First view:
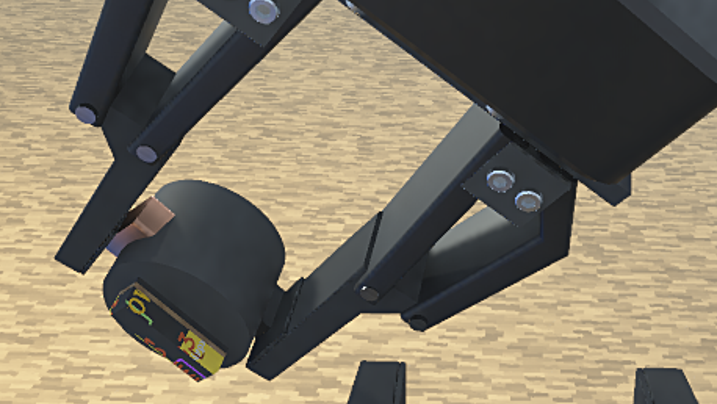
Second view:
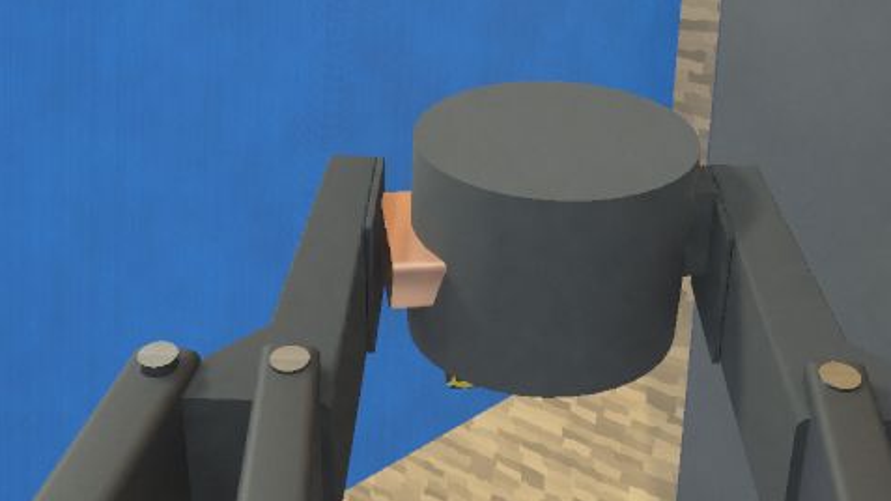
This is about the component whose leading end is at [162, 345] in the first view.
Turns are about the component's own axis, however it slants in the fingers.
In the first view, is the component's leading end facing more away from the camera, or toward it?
Toward

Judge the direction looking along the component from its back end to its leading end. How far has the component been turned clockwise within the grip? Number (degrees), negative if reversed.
-11

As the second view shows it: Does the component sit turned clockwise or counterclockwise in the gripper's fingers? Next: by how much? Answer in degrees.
Counterclockwise, 11 deg

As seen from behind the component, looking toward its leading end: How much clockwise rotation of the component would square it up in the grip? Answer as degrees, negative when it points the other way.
+11

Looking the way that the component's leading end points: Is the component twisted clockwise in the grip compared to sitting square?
No
